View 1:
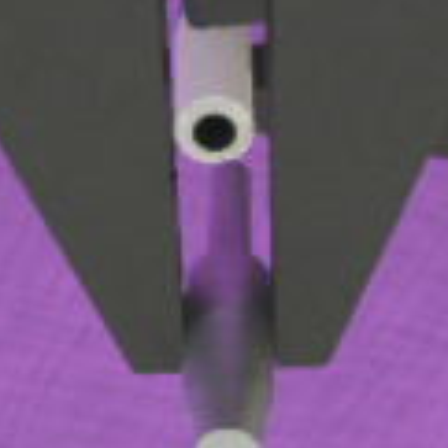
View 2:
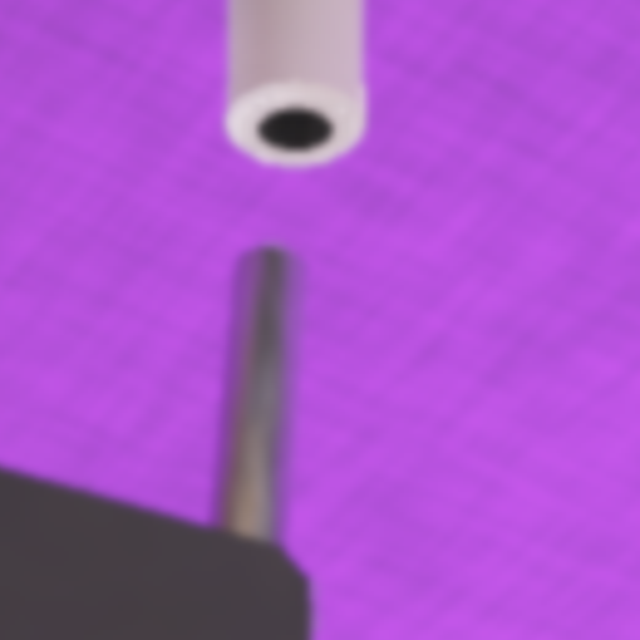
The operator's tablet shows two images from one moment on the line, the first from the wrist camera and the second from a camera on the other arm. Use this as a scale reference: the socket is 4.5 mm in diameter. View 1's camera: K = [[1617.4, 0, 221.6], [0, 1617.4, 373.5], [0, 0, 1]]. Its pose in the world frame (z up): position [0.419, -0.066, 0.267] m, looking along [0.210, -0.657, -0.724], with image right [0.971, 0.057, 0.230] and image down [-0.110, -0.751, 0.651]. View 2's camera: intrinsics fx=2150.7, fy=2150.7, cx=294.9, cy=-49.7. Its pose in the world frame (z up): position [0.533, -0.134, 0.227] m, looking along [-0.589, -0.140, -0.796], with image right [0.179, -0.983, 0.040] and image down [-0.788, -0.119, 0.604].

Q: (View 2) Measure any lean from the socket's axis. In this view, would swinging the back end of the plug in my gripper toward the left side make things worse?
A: Yes
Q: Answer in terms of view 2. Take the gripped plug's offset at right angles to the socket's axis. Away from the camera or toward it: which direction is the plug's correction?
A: Away from the camera.
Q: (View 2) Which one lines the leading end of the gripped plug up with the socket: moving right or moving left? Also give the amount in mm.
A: 1 mm right
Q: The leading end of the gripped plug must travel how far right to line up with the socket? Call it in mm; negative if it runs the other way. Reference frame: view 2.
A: 1
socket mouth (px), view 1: (214,132)
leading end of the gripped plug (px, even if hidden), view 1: (230,174)
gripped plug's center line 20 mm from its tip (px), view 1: (229,297)
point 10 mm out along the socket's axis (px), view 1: (215,191)
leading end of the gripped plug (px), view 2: (272,257)
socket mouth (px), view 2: (295,129)
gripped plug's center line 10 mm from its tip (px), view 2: (256,430)
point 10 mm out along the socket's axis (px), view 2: (295,283)
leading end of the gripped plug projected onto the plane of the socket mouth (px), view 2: (273,112)
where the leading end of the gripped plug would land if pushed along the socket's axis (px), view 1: (228,120)
